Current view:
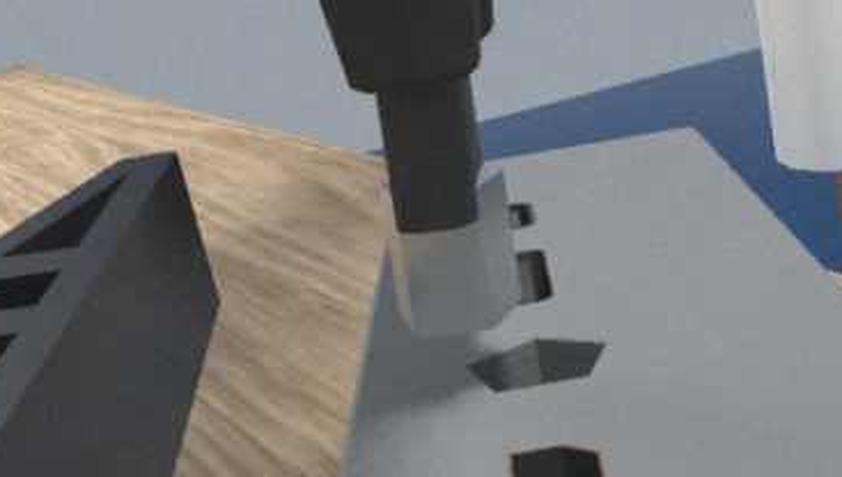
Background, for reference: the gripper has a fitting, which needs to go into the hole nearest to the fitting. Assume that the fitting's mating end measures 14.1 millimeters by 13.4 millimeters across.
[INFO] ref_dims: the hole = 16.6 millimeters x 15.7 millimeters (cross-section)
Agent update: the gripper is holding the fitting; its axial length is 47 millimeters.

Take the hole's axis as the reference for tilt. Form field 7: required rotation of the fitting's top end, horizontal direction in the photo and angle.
Left, 2°

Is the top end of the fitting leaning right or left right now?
Right

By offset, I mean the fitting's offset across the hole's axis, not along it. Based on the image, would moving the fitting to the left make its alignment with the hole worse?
Yes

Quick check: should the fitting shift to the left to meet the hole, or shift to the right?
It should shift to the right.
